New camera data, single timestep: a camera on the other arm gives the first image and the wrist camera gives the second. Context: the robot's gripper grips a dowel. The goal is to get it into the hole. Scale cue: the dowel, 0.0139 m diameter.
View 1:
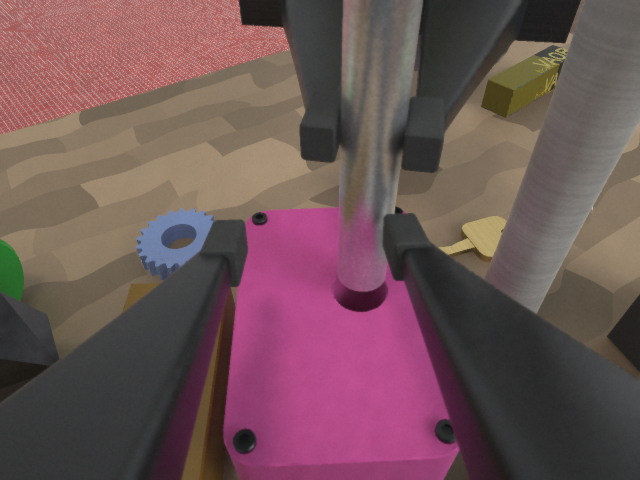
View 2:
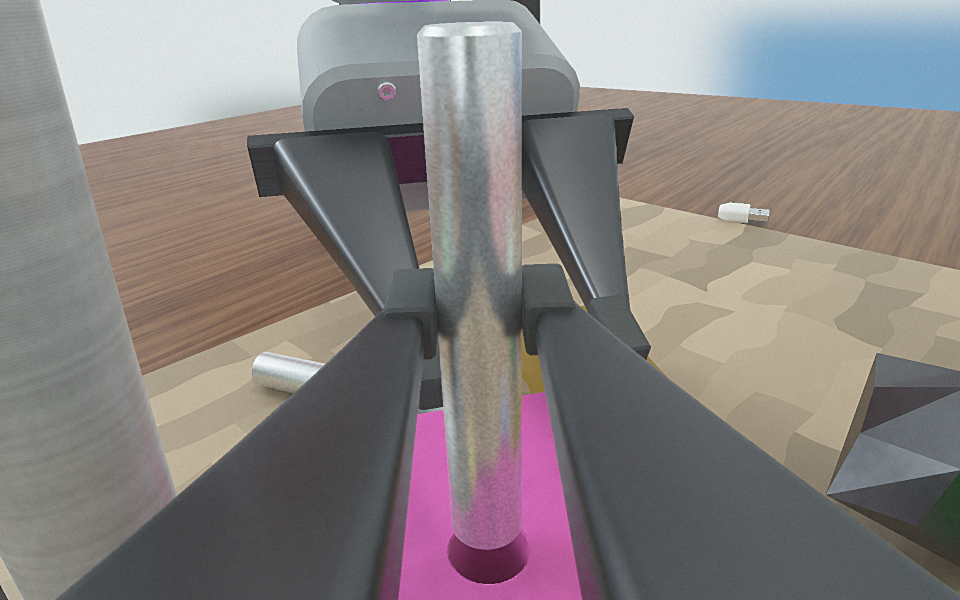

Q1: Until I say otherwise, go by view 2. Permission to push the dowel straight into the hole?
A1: Yes. It's lined up and straight, so push it straight in.
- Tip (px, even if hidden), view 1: (361,274)
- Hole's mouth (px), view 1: (359,288)
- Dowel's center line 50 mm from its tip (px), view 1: (373,121)
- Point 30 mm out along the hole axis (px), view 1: (365,214)
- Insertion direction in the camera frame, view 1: [0.02, 0.70, 0.72]
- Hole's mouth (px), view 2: (489,548)
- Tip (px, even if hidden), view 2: (487,524)
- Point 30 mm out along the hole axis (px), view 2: (485,428)
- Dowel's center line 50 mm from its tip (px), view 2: (478,297)
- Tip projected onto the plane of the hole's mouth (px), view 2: (487,548)
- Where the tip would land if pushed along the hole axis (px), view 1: (360,289)
